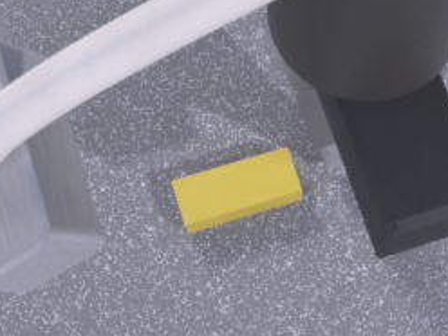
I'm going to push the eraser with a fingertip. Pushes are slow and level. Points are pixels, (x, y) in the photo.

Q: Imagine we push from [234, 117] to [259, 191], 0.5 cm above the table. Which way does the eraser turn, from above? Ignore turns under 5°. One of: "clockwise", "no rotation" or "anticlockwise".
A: clockwise

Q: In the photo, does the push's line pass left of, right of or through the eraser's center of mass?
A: Right of it

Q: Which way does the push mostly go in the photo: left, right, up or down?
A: down
